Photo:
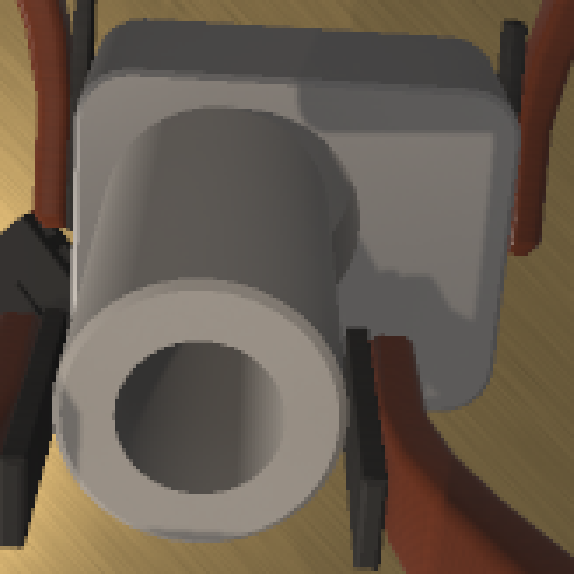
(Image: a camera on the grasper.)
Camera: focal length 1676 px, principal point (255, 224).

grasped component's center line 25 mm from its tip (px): (210, 290)
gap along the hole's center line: 2.4 mm
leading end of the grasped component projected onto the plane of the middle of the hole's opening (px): (216, 208)
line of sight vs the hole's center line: 21 degrees
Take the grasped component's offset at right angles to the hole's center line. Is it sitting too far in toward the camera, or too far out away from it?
Too far in toward the camera
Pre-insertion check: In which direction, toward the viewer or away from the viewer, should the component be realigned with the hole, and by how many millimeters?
Away from the viewer, 1.8 mm
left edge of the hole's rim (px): (124, 215)
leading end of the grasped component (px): (216, 214)
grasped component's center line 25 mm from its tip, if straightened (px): (210, 290)
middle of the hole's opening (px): (242, 222)
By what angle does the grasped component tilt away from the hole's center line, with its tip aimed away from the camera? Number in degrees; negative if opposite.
0
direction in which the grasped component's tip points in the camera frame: [0.01, -0.36, 0.93]
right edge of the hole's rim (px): (359, 229)
